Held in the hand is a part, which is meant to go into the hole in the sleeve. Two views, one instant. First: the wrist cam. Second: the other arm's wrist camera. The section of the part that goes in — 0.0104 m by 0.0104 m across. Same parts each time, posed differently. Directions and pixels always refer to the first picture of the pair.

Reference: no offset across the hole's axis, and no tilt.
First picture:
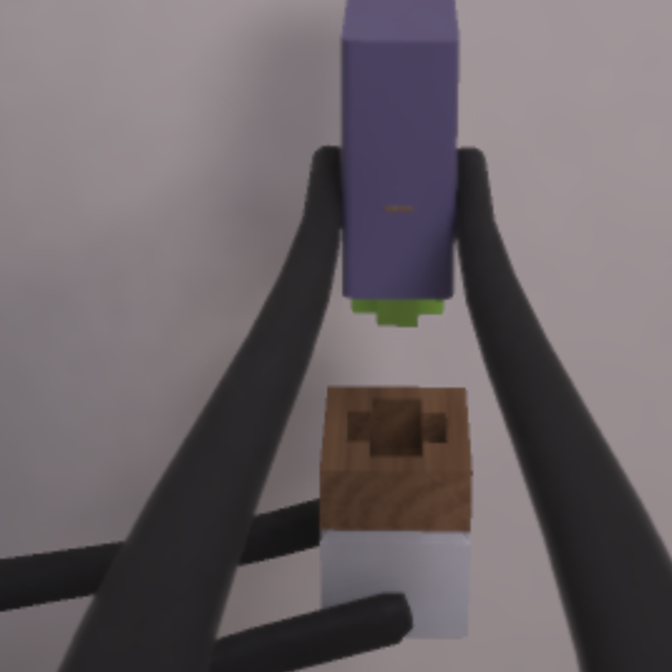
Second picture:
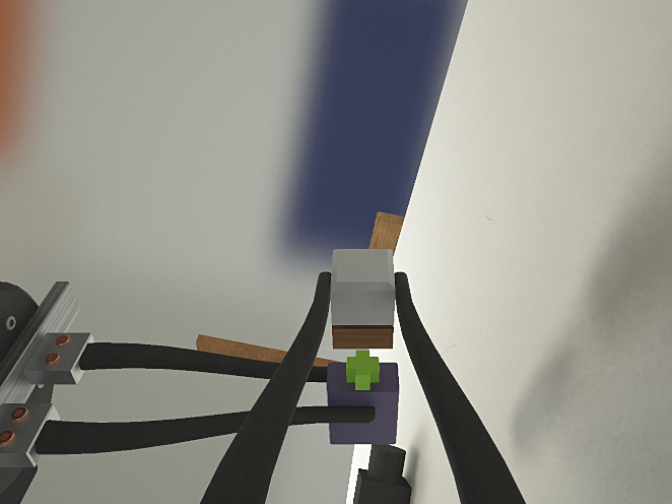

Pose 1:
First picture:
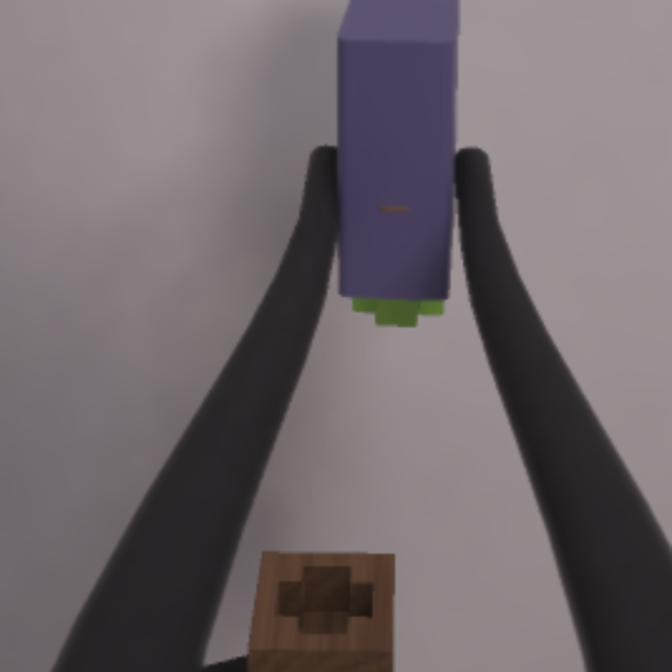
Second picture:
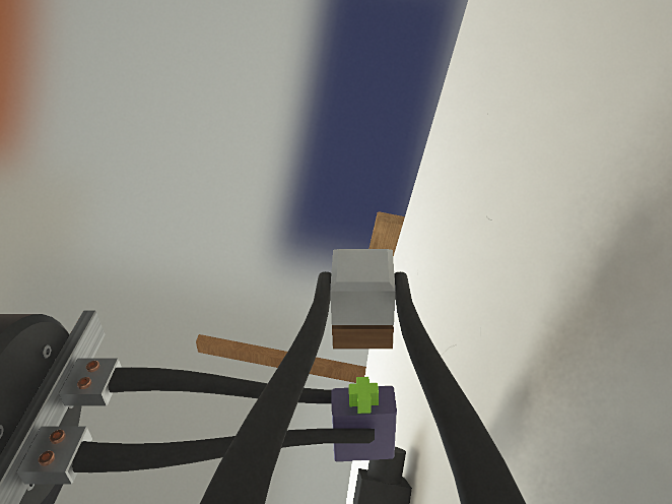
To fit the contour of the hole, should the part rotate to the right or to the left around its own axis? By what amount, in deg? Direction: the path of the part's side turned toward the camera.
3° right

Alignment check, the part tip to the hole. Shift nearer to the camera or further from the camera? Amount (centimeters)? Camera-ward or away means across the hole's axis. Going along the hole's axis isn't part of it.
0.00 cm

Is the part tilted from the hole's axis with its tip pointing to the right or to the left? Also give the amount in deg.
0°

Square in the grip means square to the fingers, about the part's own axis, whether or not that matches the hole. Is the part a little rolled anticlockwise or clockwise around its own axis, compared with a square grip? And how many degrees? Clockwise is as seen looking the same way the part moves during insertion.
3° clockwise
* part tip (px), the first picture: (399, 304)
